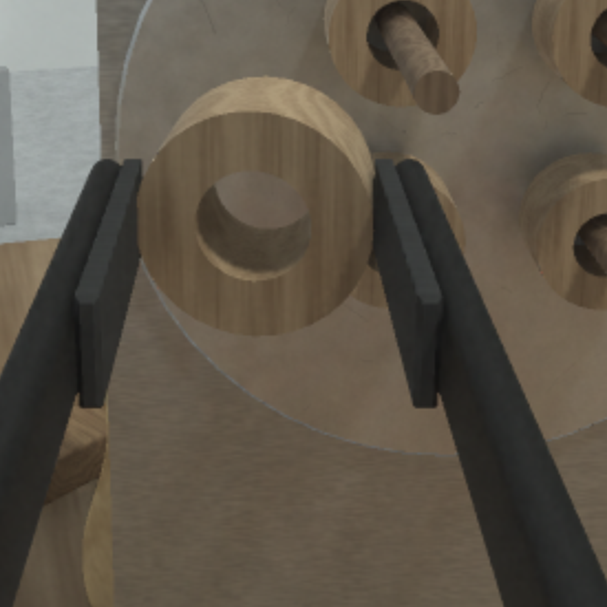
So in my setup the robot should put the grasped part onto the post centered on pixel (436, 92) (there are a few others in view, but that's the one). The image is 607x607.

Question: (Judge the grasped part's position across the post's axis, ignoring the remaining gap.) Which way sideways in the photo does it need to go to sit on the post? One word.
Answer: right
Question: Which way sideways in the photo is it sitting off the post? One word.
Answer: left
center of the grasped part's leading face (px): (266, 179)
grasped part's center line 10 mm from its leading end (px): (257, 211)
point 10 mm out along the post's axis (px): (449, 113)
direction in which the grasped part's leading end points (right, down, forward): [0.10, -0.25, 0.96]
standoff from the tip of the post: 23.5 mm
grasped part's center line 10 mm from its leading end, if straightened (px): (267, 211)
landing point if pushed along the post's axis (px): (265, 121)
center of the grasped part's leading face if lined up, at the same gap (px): (468, 146)
